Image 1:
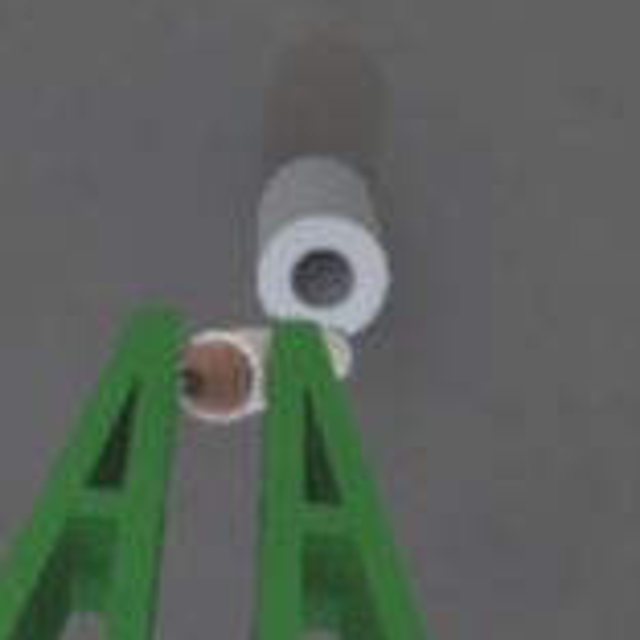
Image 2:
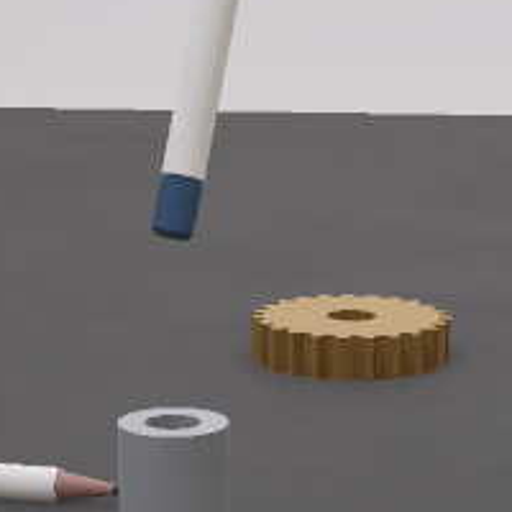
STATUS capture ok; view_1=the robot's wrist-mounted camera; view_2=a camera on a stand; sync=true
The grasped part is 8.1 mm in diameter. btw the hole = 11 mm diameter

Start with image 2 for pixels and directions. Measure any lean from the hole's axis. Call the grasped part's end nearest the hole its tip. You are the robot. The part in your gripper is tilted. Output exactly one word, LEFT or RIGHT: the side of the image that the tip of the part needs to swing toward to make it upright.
RIGHT
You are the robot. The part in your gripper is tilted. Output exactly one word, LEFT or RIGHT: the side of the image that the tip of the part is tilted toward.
LEFT
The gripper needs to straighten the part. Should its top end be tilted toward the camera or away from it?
toward
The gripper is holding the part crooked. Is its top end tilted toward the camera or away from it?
away
